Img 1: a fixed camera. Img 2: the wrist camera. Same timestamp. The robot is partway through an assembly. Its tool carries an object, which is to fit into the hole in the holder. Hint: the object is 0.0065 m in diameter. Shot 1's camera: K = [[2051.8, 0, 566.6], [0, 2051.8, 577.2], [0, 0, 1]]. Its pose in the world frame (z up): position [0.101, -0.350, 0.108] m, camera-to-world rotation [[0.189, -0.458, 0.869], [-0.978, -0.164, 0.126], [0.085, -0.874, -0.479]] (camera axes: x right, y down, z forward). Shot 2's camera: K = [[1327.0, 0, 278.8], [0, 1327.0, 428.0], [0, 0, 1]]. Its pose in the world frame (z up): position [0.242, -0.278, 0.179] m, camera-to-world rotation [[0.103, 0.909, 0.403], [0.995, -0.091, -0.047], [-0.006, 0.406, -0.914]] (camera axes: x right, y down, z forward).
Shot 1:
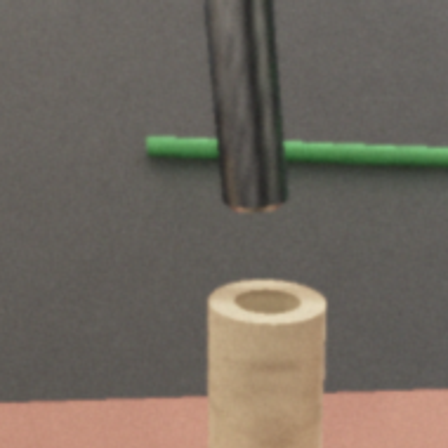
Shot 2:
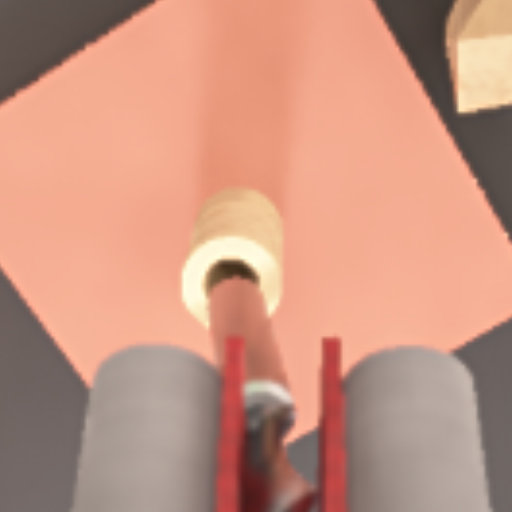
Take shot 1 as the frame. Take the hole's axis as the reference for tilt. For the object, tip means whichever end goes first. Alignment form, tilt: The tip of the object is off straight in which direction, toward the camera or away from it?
The tip is off straight by 3° toward the camera.
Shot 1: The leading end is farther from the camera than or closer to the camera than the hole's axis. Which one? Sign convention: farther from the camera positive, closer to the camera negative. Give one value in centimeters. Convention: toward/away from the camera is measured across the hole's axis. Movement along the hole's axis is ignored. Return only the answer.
-0.1
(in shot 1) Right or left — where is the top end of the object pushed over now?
It is pushed over to the left.
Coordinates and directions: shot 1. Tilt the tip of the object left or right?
Left
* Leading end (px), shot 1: [256, 205]
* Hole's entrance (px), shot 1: [267, 301]
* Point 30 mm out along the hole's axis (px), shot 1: [272, 3]
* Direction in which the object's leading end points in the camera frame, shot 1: [0.02, 0.89, 0.45]
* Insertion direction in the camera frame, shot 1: [-0.08, 0.87, 0.48]
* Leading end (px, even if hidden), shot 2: [235, 304]
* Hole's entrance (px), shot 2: [231, 285]
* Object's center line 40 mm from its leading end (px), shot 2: [269, 460]
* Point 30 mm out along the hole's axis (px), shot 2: [219, 381]
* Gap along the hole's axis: 1.0 cm
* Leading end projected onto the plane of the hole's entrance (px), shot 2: [238, 276]
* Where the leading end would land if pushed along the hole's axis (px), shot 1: [254, 303]
